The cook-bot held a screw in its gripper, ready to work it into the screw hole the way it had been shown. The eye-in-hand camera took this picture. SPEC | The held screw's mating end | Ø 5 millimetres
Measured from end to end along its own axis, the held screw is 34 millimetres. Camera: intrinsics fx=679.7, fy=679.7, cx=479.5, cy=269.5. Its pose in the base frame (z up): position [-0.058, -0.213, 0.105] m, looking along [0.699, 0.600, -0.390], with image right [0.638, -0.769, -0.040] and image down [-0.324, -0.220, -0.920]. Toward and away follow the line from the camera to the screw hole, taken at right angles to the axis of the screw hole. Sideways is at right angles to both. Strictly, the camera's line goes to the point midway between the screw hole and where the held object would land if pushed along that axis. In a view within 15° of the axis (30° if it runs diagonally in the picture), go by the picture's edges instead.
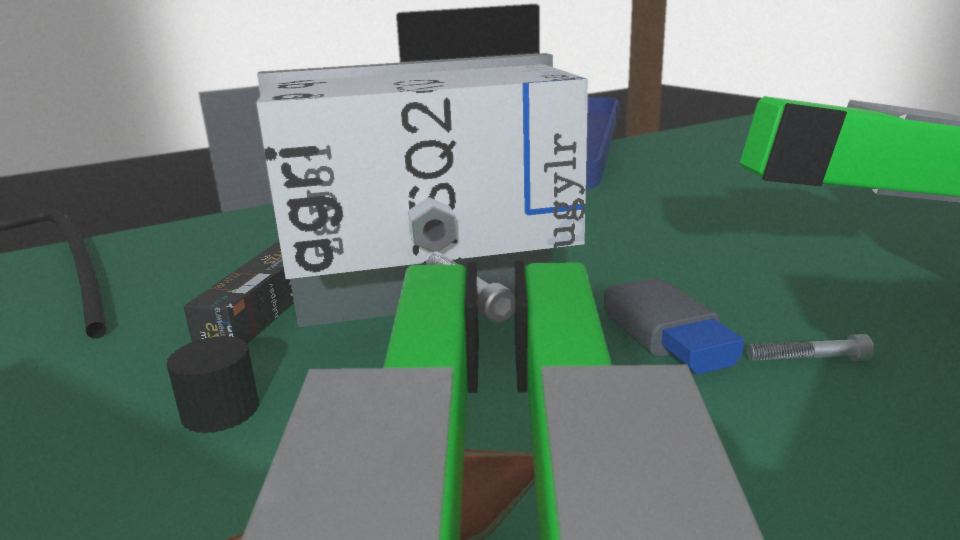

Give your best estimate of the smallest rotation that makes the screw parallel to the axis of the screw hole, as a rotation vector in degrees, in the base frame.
[1, -1, -16]
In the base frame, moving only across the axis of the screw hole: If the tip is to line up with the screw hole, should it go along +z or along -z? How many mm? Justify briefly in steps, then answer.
Move right ≈ 3.1 mm, along [0.75, -0.59, 0.32]
Move to the far side ≈ -3.9 mm, along [0.25, -0.20, -0.95]
z: 3.1 × 0.32 + -3.9 × -0.95 = 4.7 mm
Final answer: +z, 4.7 mm
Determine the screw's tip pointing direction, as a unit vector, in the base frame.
[0.37, 0.93, -0.03]
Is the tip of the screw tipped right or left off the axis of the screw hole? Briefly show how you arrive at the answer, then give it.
Tip at (434, 260)
30 mm back along its center line: (493, 300)
If it were straight, that would be at (456, 311)
The difference has a component of 39.1 px right
At about 4.7 px/mm, that's 39.1 / 4.7 = 8.3 mm
Its rear end leans asin(8.3 / 30) = 16° that way, so its tip points left
Final answer: left
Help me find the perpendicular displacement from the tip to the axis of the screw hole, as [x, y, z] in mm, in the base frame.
[1.3, -1.0, 4.7]
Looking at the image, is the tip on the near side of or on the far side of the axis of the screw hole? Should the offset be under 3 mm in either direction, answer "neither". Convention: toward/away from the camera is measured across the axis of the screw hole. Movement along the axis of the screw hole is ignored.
far side
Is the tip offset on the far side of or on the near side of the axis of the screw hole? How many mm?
far side, 3.9 mm
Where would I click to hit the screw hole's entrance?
(434, 230)
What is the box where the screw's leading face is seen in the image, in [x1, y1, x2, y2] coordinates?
[425, 251, 443, 269]
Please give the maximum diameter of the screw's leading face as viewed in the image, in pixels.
19 px
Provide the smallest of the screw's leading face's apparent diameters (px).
16 px
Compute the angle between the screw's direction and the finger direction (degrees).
30°
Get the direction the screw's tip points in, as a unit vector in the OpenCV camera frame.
[-0.48, -0.30, 0.83]
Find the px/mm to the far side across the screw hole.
3.6
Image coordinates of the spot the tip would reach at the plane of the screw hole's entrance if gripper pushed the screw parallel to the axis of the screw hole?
(429, 248)
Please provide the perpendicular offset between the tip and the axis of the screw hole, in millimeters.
5.0 mm
